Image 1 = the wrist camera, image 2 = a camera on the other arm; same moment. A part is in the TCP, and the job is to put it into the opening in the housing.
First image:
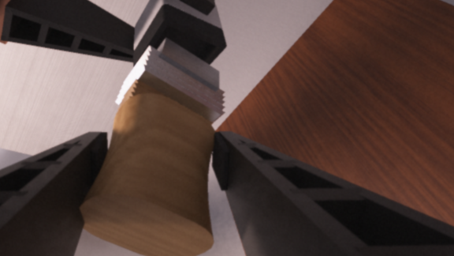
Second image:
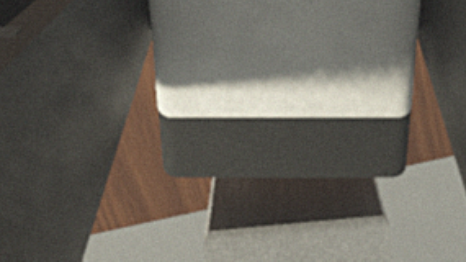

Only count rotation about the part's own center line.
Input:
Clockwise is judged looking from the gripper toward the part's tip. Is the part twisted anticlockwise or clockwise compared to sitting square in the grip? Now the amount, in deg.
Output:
clockwise, 31°
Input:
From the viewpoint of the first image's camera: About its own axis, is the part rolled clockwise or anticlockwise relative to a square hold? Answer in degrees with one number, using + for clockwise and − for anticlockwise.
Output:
+31
